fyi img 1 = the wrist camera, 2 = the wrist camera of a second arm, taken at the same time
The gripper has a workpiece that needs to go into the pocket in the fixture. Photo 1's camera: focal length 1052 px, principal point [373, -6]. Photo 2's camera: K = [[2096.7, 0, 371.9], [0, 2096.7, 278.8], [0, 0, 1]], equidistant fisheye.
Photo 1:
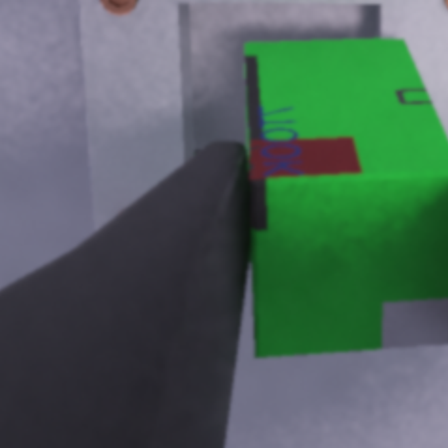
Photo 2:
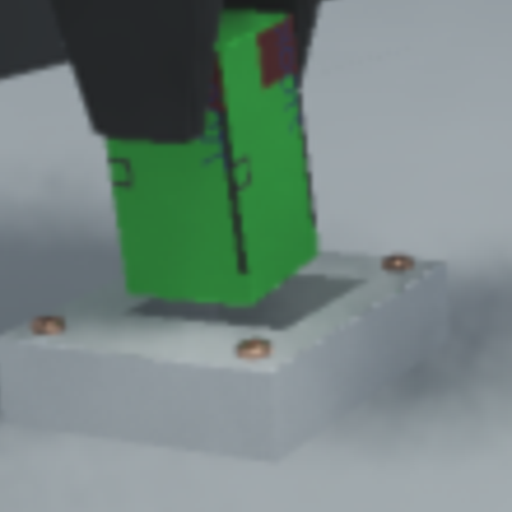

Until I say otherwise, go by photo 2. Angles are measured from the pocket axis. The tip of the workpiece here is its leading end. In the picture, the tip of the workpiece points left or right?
right
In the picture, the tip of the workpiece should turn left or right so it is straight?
left
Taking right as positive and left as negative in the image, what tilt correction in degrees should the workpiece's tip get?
-3.7°
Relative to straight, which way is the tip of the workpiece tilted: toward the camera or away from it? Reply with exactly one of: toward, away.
away
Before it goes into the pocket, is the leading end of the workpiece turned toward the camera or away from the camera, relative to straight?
away
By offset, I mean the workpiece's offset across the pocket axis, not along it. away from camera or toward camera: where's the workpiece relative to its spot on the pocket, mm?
toward camera, 4.8 mm
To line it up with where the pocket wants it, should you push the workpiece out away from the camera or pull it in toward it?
Push out
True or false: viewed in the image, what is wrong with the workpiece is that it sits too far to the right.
False
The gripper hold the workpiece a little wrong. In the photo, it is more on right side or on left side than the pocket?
Left side
